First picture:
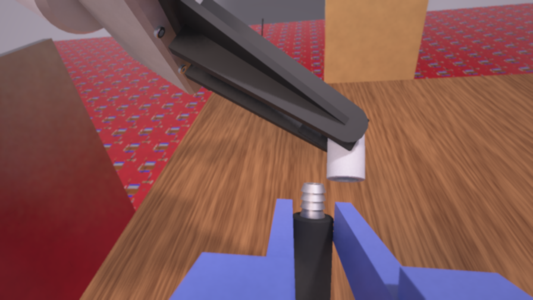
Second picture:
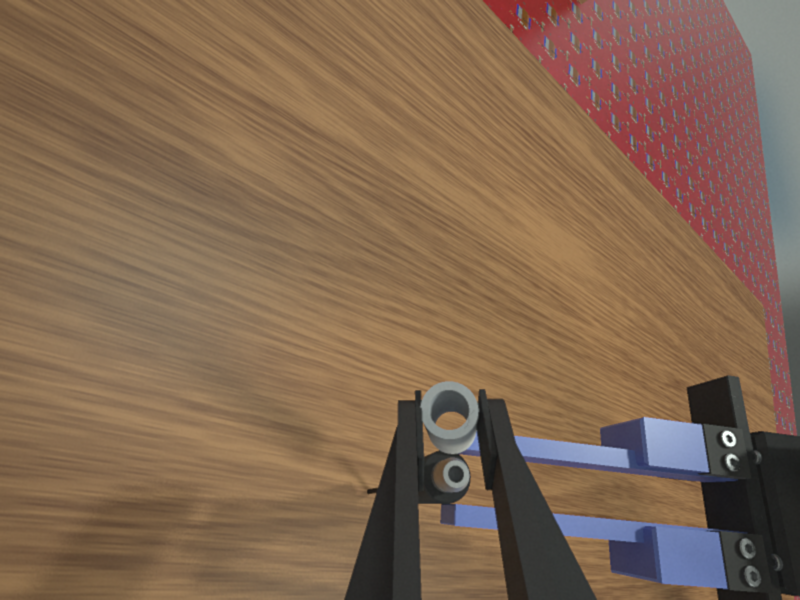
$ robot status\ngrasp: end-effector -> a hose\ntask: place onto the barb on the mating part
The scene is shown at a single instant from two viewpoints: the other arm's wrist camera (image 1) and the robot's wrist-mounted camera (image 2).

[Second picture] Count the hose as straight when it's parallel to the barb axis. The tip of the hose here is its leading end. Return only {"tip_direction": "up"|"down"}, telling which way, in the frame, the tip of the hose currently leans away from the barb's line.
{"tip_direction": "down"}
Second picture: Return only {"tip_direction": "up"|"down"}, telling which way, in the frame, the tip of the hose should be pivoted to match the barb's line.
{"tip_direction": "up"}
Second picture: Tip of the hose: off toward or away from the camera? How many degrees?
Away, 13.3°
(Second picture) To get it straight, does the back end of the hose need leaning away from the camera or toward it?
Away from the camera
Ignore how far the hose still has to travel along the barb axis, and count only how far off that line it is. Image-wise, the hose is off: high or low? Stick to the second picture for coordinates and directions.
High
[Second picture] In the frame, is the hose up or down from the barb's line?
It's up from the line in the frame.
